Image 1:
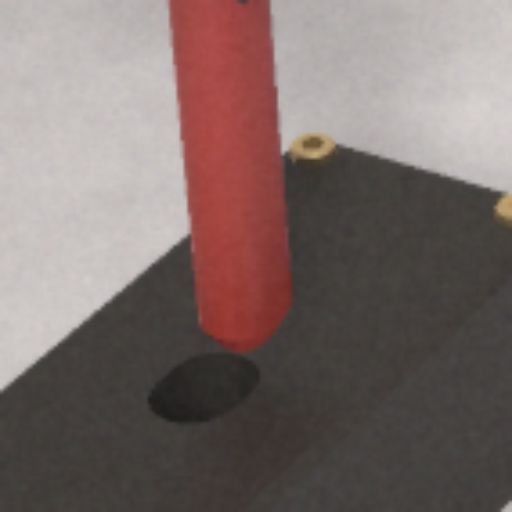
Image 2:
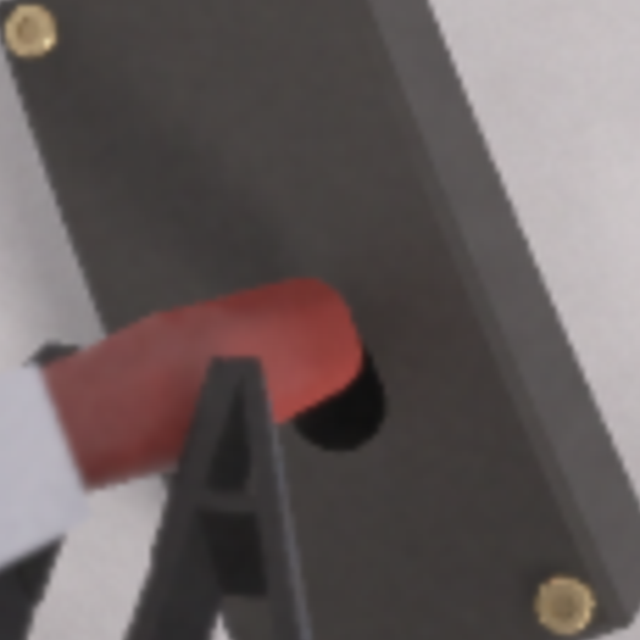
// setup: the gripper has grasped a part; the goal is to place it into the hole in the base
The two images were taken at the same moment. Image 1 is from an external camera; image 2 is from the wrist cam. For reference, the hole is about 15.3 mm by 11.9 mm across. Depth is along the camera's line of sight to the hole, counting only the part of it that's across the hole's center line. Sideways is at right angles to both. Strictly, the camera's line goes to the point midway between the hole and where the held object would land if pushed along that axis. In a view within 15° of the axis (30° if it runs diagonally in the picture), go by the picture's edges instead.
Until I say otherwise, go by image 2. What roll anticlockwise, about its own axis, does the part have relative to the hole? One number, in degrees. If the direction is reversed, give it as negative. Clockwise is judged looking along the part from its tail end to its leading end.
-1
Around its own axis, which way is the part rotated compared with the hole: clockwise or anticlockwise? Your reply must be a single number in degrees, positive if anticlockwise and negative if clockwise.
-1
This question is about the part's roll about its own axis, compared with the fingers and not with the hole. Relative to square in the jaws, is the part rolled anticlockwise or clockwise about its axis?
Anticlockwise
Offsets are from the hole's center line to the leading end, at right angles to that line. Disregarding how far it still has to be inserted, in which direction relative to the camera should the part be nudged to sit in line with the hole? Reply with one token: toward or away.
away
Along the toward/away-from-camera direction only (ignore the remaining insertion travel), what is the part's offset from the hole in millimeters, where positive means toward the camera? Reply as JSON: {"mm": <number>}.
{"mm": 3.0}
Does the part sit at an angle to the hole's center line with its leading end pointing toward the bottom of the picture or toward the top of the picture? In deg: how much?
Up, 1°
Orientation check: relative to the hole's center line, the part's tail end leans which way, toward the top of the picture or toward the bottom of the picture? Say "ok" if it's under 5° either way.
ok
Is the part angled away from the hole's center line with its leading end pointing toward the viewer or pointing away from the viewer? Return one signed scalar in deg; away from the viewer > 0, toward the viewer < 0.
3
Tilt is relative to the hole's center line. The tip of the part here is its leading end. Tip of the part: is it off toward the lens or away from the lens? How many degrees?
Away from the lens, 3°
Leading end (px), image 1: (248, 333)
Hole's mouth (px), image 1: (204, 387)
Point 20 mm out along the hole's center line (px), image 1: (187, 260)
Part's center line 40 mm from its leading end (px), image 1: (226, 78)
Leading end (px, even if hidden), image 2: (319, 333)
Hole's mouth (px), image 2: (329, 387)
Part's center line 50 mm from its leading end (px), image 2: (189, 384)
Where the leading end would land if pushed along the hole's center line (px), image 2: (333, 328)
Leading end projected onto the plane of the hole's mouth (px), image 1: (252, 368)
